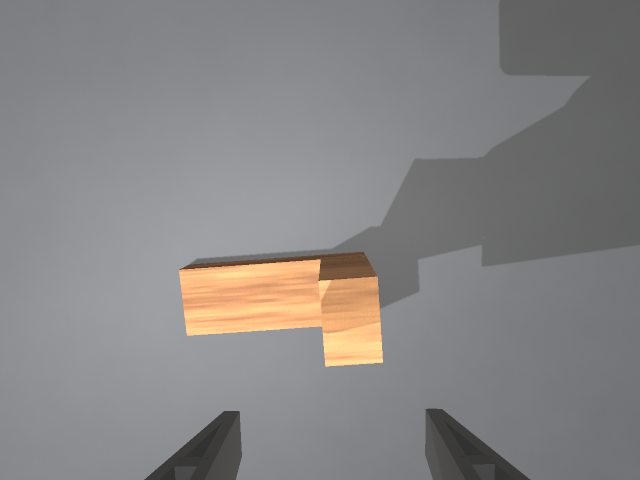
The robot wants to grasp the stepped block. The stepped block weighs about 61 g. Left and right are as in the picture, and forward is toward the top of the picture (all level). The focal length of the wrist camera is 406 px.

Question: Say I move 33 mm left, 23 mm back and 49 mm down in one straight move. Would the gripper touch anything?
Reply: No.

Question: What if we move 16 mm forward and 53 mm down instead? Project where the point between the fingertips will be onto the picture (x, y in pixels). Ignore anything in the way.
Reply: (331, 314)

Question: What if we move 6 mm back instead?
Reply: (332, 454)

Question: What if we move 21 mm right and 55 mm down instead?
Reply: (382, 352)

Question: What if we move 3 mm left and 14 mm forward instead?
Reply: (321, 382)

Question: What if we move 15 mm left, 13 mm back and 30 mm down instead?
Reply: (287, 416)

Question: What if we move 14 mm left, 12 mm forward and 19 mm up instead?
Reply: (269, 434)
